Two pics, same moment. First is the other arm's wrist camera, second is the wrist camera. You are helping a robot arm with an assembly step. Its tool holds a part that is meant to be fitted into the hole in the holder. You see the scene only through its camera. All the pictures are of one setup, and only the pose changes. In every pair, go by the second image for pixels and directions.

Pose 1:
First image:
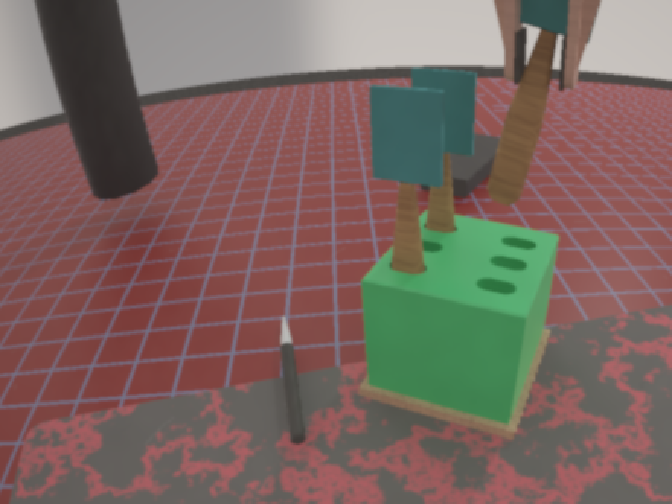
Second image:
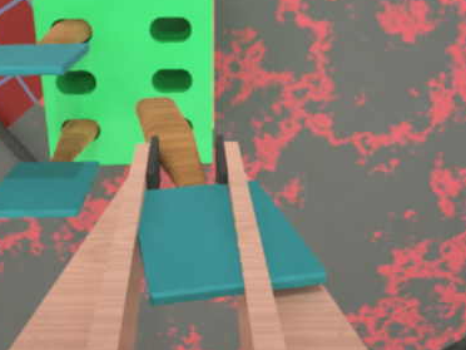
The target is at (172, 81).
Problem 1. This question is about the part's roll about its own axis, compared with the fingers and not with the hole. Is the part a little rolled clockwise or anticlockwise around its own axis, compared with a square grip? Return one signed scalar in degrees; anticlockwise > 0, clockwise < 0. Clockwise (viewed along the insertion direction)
0

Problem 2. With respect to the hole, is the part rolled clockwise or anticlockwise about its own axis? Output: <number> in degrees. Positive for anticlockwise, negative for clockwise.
0

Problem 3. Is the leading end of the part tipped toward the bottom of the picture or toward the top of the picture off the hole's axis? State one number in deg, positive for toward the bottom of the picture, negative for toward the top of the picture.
0

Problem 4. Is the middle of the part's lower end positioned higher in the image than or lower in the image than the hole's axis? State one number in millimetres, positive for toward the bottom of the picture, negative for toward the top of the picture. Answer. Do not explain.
2.1
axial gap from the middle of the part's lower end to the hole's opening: 30.8 mm

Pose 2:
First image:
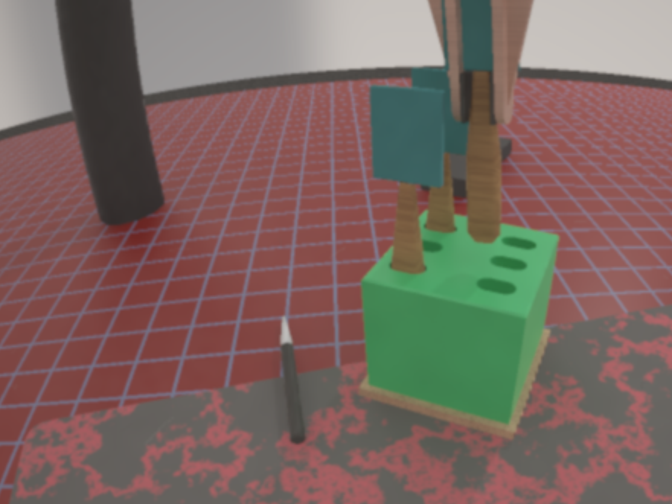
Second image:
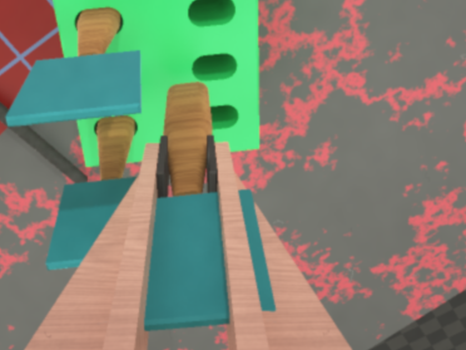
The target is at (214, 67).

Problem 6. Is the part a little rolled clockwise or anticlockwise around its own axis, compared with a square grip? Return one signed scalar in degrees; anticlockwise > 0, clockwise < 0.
6

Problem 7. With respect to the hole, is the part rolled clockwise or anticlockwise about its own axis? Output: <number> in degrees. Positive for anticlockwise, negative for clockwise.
2

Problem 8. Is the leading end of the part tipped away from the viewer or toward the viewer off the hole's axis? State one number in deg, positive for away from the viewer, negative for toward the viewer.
3

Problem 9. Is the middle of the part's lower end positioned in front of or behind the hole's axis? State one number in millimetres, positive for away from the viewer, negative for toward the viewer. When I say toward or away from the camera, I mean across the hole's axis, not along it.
1.2
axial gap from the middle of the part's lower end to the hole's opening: 10.5 mm

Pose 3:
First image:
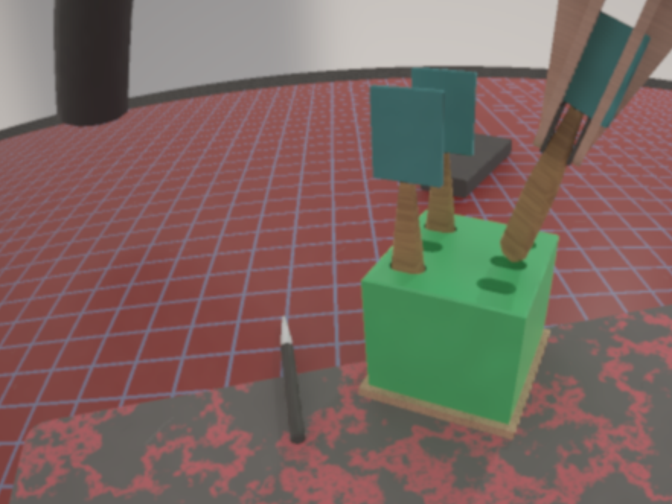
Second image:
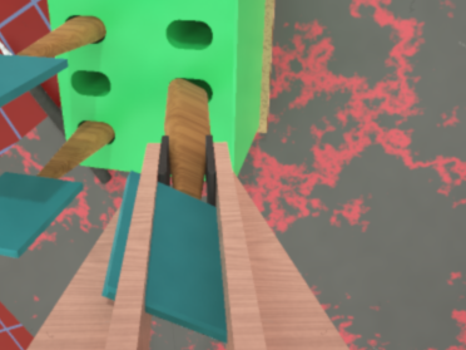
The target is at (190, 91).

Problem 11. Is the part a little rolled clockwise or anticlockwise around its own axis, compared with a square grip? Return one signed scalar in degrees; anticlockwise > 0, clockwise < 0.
-28

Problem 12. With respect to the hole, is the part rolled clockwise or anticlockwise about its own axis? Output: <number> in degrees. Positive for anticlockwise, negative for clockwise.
-28

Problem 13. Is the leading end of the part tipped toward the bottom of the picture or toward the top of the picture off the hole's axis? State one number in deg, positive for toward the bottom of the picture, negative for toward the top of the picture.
0

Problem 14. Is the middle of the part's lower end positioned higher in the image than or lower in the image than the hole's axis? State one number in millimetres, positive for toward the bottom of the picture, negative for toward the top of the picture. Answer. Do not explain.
-1.8
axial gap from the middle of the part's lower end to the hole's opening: 2.6 mm

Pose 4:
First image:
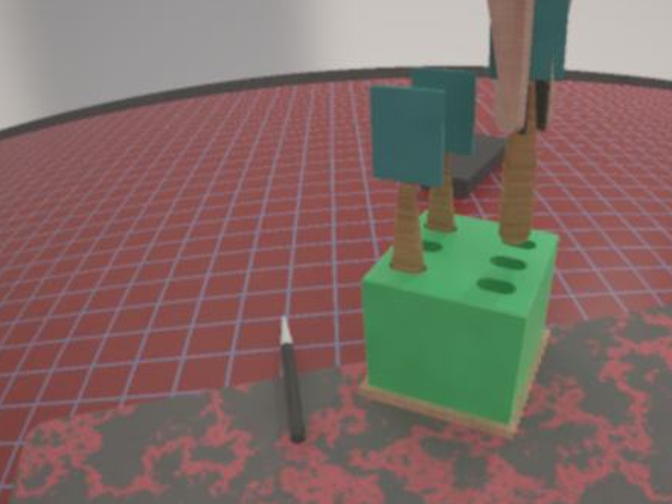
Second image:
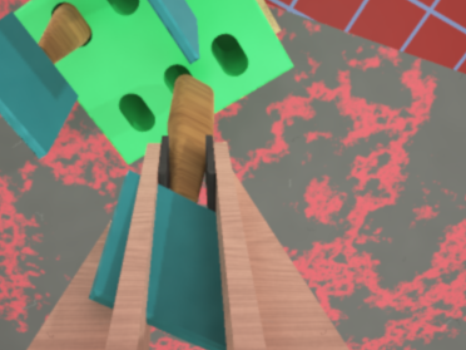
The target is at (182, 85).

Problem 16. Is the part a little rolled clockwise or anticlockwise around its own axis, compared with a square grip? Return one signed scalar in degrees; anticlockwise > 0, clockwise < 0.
-30

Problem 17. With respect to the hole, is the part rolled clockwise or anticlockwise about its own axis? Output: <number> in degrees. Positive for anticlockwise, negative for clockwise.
28

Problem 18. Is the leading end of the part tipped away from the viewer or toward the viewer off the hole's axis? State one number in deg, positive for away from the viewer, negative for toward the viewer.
-2

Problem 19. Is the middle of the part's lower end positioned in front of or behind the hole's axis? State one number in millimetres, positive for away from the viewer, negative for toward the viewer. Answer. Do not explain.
-2.6
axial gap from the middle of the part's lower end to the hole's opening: 8.4 mm
